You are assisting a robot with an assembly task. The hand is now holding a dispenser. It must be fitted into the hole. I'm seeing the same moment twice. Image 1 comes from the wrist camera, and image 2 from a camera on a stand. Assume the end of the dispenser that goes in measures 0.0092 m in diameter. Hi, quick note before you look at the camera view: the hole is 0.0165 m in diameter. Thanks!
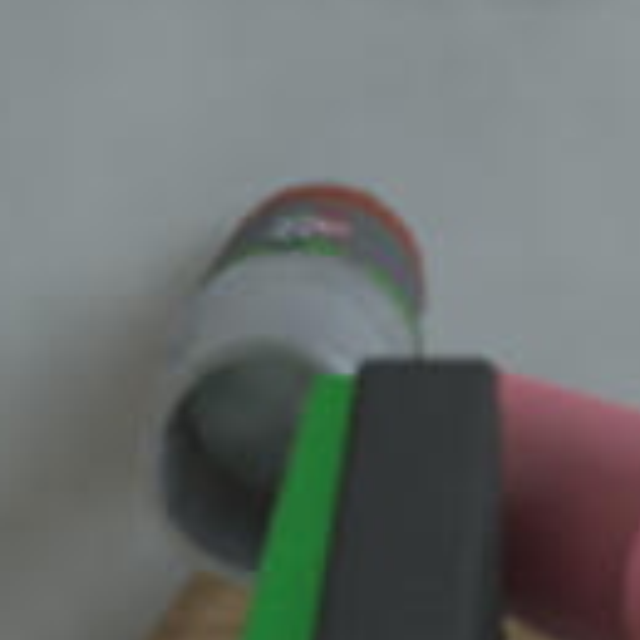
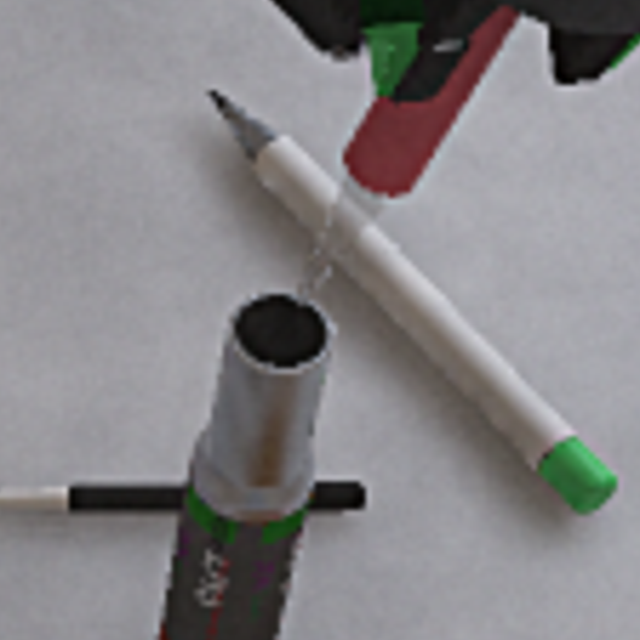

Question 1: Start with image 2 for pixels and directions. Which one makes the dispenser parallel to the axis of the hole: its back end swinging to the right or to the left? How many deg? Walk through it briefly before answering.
Tip at (298, 302)
30 mm back along its center line: (367, 188)
If it were straight, that would be at (321, 194)
The difference has a component of 43.5 px to the right
At about 5.93 px/mm, that's 43.5 / 5.93 = 7.3 mm
Its back end leans asin(7.3 / 30) = 14° that way, so its tip points to the left
Final answer: 14° left
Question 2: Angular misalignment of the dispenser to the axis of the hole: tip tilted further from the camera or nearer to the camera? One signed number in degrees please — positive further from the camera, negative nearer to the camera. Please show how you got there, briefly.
If it were straight, the dispenser would be seen about 39° from end-on
It's seen about 48° from end-on
Its back end leans 48 - 39 = 9° further from the camera, so its tip points nearer to the camera
Final answer: -9
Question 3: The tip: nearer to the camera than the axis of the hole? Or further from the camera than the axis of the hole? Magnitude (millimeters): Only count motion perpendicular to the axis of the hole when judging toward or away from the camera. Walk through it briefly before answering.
Tip at (298, 302), hole at (281, 331)
Gap along the axis ≈ 2.1 mm
Pushed straight in, it lands at (297, 309)
Its miss has a component of 24.2 px further from the camera
Scale that way ≈ 4.39 px/mm
Offset = 24.2 / 4.39 = 5.5 mm
Final answer: 5.5 mm further
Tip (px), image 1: (311, 406)
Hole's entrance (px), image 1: (265, 463)
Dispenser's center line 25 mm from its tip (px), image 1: (398, 442)
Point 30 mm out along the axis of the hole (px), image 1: (240, 541)
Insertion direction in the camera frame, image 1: [-0.07, 0.00, 1.00]
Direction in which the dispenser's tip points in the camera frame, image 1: [-0.34, 0.05, 0.94]
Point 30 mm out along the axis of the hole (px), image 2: (303, 224)
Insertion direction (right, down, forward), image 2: [0.02, 0.53, 0.85]
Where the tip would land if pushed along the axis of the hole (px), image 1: (312, 402)
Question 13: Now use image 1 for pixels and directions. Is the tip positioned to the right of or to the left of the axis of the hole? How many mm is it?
3.6 mm right
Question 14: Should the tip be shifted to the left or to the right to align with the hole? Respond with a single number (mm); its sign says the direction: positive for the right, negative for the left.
-3.6
